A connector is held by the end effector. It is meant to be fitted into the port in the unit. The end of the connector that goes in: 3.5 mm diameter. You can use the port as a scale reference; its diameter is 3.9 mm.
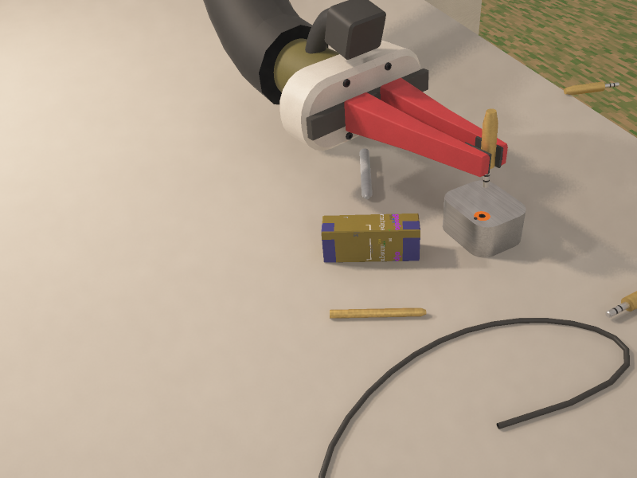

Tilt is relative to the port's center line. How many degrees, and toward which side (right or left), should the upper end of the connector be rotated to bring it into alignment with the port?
2° to the right

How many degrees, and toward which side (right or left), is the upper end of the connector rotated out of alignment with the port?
2° to the left

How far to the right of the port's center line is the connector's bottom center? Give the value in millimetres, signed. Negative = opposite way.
0
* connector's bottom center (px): (485, 186)
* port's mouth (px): (482, 216)
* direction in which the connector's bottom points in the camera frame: [0.11, 0.77, 0.63]
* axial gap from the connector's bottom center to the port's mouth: 20 mm
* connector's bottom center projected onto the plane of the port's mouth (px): (482, 215)
